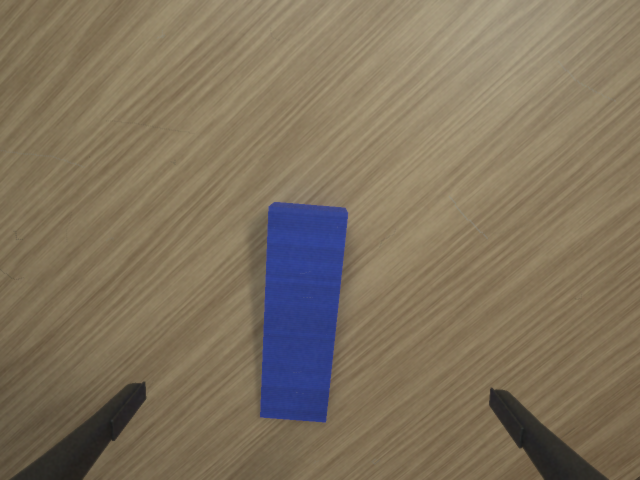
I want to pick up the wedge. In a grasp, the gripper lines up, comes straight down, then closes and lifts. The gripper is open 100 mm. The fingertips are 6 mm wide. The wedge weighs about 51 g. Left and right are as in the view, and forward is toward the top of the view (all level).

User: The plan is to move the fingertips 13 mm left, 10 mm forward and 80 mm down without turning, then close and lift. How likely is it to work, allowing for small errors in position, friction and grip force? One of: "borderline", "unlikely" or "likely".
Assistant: borderline

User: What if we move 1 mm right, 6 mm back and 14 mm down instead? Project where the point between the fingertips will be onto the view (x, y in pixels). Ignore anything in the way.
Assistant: [320, 389]

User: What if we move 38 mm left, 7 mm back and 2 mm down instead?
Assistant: [191, 409]

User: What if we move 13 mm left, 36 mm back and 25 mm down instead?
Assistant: [283, 451]

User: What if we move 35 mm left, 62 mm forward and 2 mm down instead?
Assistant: [189, 179]

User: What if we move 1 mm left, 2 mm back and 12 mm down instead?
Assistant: [314, 379]

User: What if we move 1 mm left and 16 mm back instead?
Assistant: [314, 441]

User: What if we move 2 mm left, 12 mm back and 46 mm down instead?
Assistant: [312, 361]
